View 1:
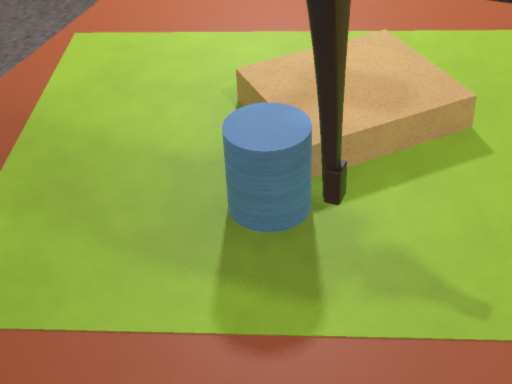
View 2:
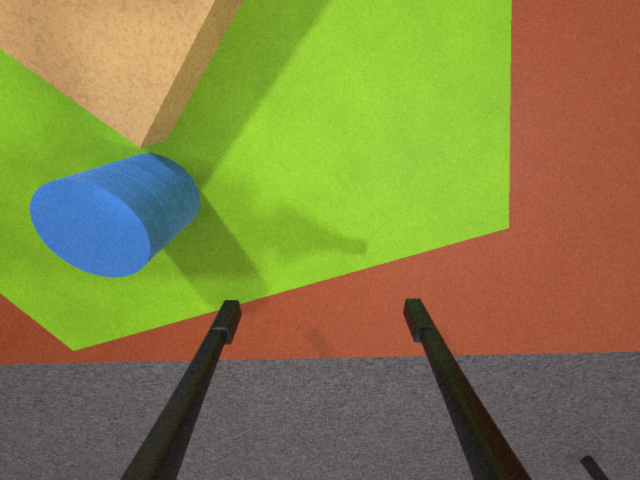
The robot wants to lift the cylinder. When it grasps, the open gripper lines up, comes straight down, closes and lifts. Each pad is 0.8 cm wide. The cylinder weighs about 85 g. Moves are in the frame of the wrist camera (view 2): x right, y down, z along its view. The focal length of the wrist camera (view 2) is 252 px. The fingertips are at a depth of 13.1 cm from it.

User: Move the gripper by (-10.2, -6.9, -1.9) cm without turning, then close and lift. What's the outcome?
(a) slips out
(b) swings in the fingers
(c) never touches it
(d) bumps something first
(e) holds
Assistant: a
